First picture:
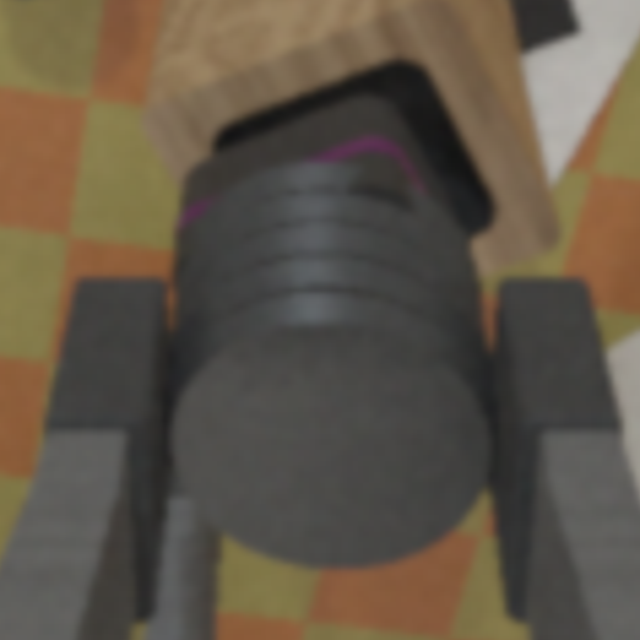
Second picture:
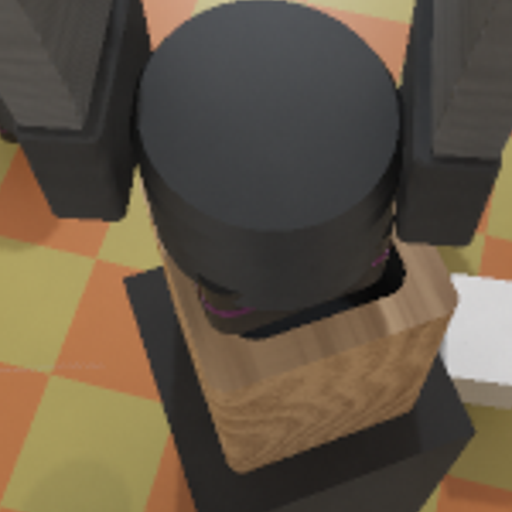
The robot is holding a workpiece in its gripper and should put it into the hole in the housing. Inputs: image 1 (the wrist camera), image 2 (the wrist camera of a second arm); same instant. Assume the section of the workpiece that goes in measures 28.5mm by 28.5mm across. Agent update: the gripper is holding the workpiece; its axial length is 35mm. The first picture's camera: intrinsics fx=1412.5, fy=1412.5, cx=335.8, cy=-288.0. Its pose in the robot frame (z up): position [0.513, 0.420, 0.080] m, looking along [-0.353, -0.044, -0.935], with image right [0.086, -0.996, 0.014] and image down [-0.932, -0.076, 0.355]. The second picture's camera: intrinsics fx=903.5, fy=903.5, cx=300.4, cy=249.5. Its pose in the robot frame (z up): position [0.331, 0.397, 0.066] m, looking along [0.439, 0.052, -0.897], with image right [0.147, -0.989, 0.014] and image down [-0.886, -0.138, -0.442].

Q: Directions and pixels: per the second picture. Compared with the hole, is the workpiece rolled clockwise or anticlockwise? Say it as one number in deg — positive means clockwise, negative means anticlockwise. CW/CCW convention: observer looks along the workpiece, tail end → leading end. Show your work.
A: Across its leading end, its midline runs from [189, 263] to [350, 206]
Matched to the hole, that would run from [189, 261] to [351, 207]
So it's rolled about 1° anticlockwise
So: -1

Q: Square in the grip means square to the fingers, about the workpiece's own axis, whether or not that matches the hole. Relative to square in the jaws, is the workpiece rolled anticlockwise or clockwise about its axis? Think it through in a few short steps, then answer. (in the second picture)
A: Across its leading end, its midline runs from [189, 263] to [350, 206]
Square in the fingers, that would run from [185, 227] to [358, 240]
So it's rolled about 26° anticlockwise
So: anticlockwise

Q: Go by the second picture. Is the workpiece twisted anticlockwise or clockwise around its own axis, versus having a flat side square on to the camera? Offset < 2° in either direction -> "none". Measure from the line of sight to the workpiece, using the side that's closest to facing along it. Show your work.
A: Across its leading end, its midline runs from [189, 263] to [350, 206]
Square to the camera, that would run from [185, 236] to [357, 231]
So it's rolled about 20° anticlockwise
So: anticlockwise

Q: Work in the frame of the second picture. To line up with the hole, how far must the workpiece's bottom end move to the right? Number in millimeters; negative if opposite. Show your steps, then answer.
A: Leading end at [271, 234], hole at [294, 237]
Gap along the axis ≈ 3.6 mm
Pushed straight in, it lands at [272, 244]
Its miss has a component of 22.7 px to the left
Scale that way ≈ 6.23 px/mm
Offset = 22.7 / 6.23 = 3.6 mm
So: 3.6

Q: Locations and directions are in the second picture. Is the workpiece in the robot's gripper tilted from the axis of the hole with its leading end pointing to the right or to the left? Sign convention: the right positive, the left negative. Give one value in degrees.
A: 0

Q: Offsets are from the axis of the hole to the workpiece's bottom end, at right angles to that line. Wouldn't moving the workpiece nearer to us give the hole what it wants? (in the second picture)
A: No

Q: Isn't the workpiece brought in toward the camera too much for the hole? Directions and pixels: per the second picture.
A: Yes
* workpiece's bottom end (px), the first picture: [327, 209]
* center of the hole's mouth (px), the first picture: [356, 180]
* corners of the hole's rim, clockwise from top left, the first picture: [198, 132], [418, 47], [508, 226], [298, 302]
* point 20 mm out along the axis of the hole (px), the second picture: [295, 173]
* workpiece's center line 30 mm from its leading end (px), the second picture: [268, 128]
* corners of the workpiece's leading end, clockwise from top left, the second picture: [162, 191], [318, 138], [386, 278], [219, 340]
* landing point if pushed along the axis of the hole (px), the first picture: [327, 189]
